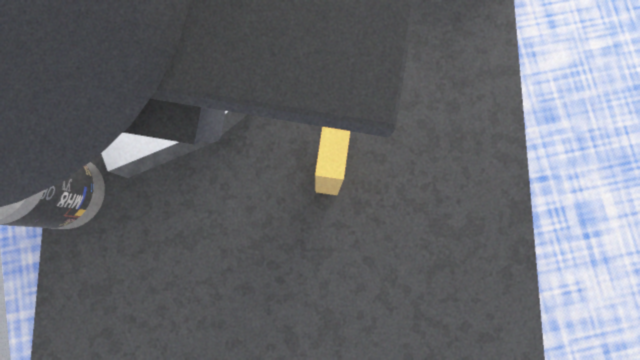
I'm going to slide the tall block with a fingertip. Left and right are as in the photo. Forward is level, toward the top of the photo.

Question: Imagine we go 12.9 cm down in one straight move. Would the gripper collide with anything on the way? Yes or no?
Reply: No
